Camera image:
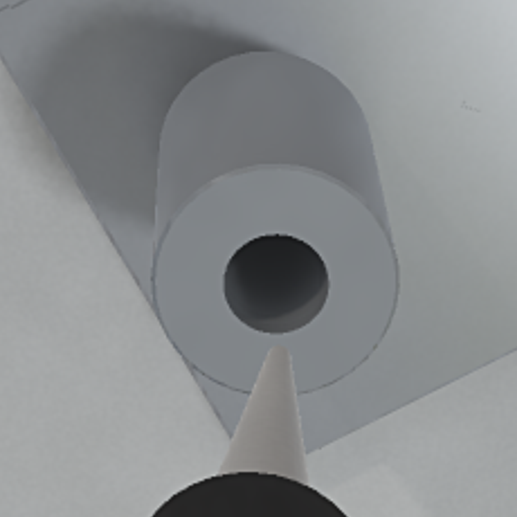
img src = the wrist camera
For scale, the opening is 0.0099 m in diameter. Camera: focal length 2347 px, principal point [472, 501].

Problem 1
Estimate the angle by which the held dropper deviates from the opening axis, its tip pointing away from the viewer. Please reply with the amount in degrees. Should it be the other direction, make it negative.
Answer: 1.5
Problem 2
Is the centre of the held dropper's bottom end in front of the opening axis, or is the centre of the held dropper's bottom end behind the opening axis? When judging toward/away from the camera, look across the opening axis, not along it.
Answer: in front
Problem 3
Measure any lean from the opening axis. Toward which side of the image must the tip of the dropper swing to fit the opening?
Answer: Left
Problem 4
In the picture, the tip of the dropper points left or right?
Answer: right
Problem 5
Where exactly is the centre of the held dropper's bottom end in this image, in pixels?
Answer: [278, 356]
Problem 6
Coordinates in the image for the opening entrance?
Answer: [276, 284]
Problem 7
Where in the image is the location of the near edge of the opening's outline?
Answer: [272, 234]
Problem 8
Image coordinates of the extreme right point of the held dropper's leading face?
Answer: [290, 355]
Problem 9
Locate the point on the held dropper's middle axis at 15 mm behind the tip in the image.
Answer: [269, 431]
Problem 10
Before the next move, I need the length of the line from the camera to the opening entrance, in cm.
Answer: 22.2 cm
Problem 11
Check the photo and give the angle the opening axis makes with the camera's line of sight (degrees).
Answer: 20.3 deg
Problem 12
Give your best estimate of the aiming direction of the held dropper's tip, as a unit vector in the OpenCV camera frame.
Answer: [-0.03, -0.41, 0.91]
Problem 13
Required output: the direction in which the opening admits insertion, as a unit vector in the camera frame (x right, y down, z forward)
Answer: [-0.10, -0.43, 0.90]
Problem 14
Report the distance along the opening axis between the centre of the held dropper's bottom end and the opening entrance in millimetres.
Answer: 40.6 mm
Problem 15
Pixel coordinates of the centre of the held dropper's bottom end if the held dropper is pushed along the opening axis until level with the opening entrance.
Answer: [266, 190]
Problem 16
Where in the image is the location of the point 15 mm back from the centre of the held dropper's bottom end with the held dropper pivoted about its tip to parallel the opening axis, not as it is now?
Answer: [284, 435]
